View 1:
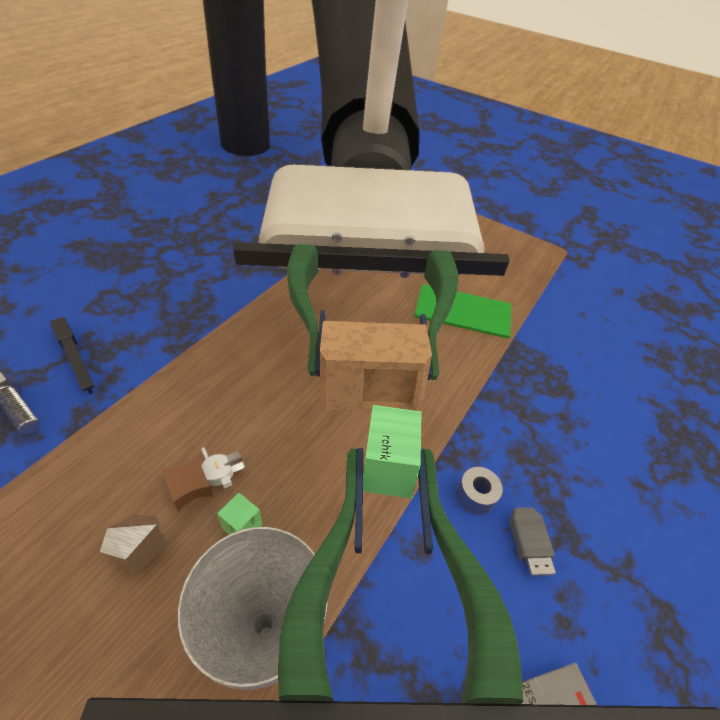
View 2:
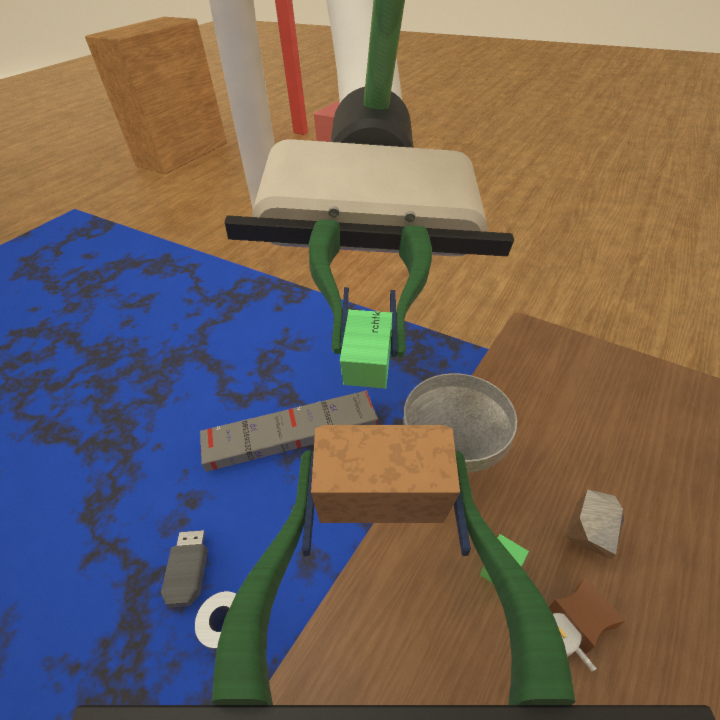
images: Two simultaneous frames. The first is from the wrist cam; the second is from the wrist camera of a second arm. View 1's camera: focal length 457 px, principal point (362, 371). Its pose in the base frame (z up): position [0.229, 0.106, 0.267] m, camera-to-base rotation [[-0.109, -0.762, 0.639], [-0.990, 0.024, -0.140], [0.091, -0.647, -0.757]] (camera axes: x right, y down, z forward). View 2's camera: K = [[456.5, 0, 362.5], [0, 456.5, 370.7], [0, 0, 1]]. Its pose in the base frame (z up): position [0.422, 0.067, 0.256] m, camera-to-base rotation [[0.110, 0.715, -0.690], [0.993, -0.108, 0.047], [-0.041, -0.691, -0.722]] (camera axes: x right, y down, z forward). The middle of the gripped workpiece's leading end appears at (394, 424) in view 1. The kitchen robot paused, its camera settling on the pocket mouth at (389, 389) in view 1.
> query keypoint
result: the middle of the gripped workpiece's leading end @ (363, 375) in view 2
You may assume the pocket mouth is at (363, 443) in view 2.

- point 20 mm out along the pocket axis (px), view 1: (392, 427)
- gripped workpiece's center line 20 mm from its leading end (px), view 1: (390, 471)
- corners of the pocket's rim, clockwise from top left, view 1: (364, 368), (418, 370), (412, 409), (361, 407)
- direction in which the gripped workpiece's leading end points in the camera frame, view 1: [0.11, -0.61, 0.78]
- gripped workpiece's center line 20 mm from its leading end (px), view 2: (370, 330)
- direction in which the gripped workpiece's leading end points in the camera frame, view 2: [-0.12, 0.83, -0.54]
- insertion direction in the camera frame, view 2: [0.00, 0.83, -0.55]
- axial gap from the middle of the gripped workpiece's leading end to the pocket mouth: 23.6 mm
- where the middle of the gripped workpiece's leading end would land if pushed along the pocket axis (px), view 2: (363, 436)
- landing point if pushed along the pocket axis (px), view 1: (390, 379)

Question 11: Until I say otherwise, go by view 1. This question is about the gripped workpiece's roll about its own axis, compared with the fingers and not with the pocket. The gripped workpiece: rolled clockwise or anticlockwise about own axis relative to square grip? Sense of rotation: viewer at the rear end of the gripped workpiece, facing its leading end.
clockwise

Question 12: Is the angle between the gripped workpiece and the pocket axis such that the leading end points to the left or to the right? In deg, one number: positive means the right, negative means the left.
7

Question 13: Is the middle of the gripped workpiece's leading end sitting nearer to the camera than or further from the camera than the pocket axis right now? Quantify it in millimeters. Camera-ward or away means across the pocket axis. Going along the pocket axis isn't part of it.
nearer, 5.2 mm

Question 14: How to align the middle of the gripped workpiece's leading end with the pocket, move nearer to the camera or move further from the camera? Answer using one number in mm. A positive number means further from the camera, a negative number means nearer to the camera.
5.2

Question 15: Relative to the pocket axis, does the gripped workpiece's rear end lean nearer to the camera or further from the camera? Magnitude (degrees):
nearer, 2 degrees

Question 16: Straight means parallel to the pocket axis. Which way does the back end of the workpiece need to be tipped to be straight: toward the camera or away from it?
The back end needs to be tipped away from the camera.

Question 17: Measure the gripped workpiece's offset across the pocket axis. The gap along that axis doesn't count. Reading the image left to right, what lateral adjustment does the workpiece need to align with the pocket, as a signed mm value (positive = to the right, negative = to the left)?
-0.7 mm
